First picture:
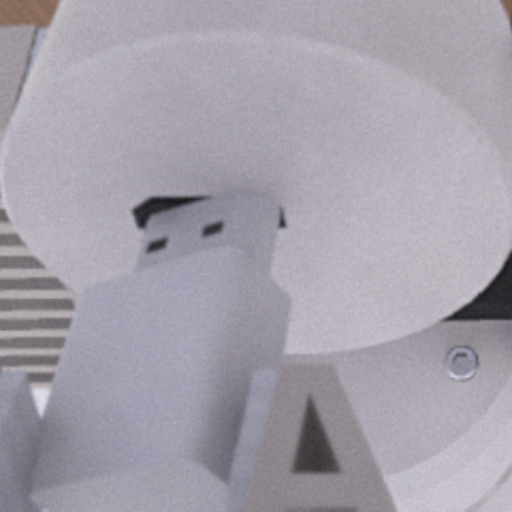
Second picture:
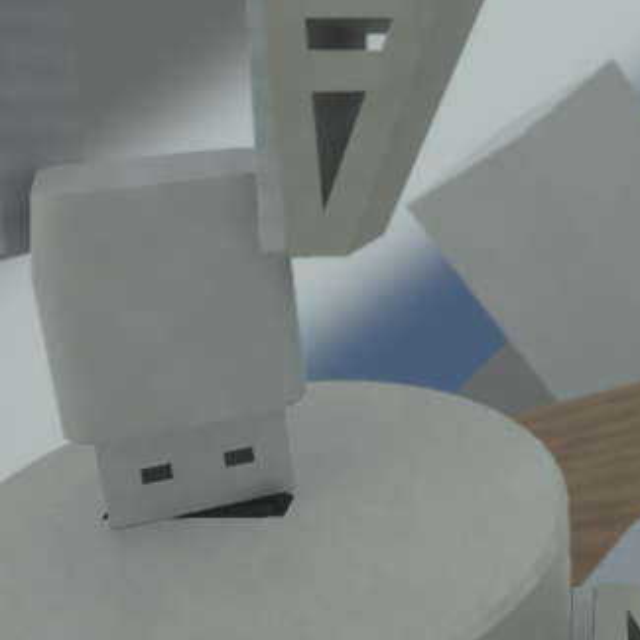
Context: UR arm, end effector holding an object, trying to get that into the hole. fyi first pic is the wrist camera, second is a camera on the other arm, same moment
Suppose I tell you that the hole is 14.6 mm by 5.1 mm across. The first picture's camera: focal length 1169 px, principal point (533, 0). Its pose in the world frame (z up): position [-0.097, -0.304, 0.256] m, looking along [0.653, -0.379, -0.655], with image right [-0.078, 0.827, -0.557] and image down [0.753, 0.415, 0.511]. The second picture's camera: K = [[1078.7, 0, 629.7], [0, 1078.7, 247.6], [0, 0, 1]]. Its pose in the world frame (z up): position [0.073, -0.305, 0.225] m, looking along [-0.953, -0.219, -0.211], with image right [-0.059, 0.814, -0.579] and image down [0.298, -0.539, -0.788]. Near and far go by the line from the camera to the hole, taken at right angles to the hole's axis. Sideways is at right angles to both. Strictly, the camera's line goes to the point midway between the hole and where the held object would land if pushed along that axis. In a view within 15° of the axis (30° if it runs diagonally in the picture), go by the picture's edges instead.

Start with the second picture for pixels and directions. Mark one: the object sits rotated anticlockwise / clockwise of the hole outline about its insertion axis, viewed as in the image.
anticlockwise
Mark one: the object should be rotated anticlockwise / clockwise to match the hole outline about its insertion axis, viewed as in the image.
clockwise
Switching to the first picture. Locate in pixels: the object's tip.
(207, 213)
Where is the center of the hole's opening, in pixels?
(208, 212)
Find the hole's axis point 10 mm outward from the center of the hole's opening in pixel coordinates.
(187, 301)
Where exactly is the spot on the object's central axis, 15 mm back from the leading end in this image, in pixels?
(174, 352)
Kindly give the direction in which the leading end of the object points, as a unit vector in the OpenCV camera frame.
[-0.01, -0.67, 0.74]
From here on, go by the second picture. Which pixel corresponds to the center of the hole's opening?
(204, 501)
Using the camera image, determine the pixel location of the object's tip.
(204, 498)
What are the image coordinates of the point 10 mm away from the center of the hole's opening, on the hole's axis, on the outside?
(187, 391)
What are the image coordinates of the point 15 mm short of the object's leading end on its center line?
(177, 331)
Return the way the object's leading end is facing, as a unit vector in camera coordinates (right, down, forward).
[0.01, 0.95, 0.32]
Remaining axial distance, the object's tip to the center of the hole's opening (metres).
0.0002 m
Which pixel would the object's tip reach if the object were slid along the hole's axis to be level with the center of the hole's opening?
(204, 500)
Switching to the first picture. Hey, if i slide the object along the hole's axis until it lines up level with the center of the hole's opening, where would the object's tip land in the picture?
(207, 212)
